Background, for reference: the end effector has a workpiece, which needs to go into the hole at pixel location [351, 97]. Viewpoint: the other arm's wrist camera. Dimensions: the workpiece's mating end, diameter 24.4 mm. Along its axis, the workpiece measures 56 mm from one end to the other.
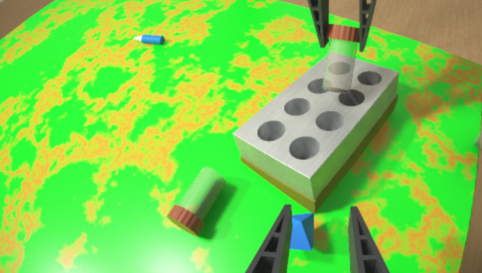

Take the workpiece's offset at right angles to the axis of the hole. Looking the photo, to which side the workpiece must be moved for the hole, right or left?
Right
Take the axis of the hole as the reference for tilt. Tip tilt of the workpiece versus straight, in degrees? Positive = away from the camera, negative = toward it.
-28°
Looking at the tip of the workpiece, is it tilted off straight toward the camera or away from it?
Toward
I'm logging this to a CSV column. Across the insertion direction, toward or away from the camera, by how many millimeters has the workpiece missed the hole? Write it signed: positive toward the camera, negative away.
9
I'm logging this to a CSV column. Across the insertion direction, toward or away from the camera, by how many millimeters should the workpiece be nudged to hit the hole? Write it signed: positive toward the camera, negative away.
-9
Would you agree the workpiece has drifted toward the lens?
Yes
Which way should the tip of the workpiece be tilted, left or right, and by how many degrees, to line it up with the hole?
Right, 11 degrees
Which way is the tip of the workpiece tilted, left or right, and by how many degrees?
Left, 11 degrees
